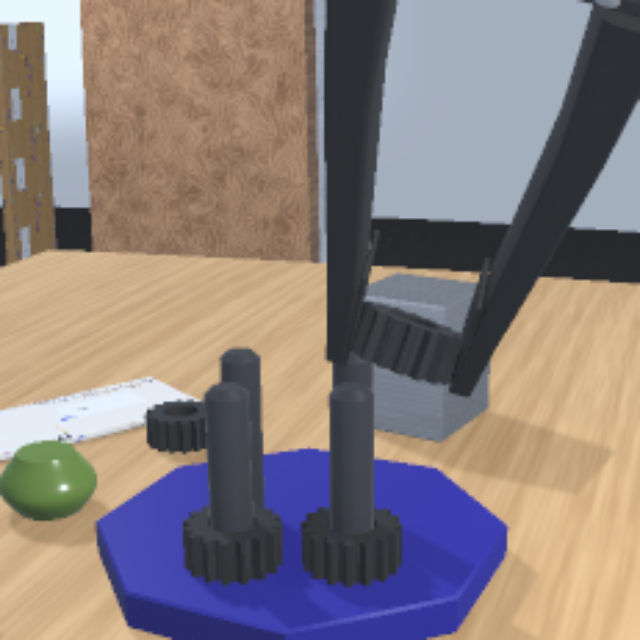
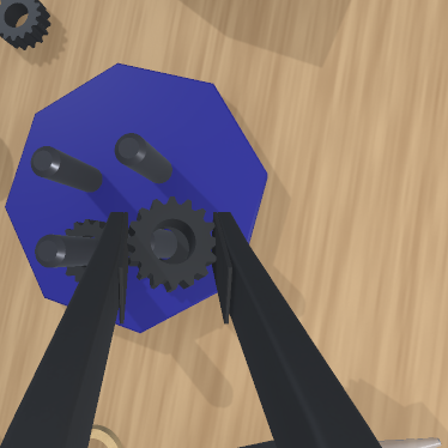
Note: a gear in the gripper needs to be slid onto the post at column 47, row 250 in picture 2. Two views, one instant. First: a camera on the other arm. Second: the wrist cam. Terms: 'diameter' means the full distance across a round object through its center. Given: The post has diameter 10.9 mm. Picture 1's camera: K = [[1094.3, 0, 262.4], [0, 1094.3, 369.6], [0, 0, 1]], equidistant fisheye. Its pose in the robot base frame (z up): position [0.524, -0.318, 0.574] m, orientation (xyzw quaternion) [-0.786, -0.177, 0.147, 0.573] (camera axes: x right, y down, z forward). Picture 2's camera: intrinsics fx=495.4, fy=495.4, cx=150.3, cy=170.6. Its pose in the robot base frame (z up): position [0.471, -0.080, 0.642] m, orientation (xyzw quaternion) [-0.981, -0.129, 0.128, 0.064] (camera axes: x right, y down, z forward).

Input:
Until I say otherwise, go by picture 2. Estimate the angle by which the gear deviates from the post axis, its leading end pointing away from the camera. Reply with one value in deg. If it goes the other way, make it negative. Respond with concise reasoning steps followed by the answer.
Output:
Leading end at [168, 247]
10 mm back along its center line: [172, 242]
If it were straight, that would be at [160, 247]
The difference has a component of 11.1 px toward the camera
At about 3.56 px/mm, that's 11.1 / 3.56 = 3.1 mm
Its back end leans asin(3.1 / 10) = 18° that way, so its leading end points away from the camera
So: 18
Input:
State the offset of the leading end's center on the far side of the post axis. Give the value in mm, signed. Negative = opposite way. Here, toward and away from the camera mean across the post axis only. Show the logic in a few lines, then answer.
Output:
Picture 2: leading end at [168, 247], post at [47, 250]
Picture 1: leading end at [398, 365], post at [226, 386]
Let g be the gap along the axis, d the offset away from picture 2's camera, and s the offset downward in picture 2
s ≈ -1.7 mm
In picture 2 it looks -34.7 mm out along the axis: 0.43 g + 0.9 d + 0.01 s = -34.7
In picture 1 it looks 3.3 mm out along the axis: 0.95 g + 0.08 d - 0.3 s = 3.3
Solving: g = 6.4 mm, d = -41.6 mm
So: -41.6
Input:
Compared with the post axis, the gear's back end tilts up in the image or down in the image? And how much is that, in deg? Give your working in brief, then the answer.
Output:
Leading end at [168, 247]
10 mm back along its center line: [172, 242]
If it were straight, that would be at [160, 247]
The difference has a component of 5.6 px up in the image
At about 3.68 px/mm, that's 5.6 / 3.68 = 1.5 mm
Its back end leans asin(1.5 / 10) = 9° that way, so its leading end points down in the image
So: Up, 9°
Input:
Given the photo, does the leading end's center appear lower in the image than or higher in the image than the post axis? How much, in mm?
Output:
Higher, 1.7 mm
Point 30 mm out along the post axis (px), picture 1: [221, 264]
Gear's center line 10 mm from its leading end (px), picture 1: [412, 325]
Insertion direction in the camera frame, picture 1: [0.03, 0.95, 0.30]
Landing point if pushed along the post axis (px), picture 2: [172, 248]
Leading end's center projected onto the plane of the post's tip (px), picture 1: [398, 390]
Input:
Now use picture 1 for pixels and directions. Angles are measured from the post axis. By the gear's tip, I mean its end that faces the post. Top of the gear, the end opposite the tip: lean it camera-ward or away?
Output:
Camera-ward
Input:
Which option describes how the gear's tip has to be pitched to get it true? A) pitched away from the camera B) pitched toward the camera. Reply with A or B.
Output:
A
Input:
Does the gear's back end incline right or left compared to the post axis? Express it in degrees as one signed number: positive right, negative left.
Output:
19
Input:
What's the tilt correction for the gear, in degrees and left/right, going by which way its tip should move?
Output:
19° right
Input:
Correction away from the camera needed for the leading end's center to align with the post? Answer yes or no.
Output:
Yes
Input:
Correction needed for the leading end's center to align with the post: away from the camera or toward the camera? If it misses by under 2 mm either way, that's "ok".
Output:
Away
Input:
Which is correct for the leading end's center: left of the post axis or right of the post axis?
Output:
Right
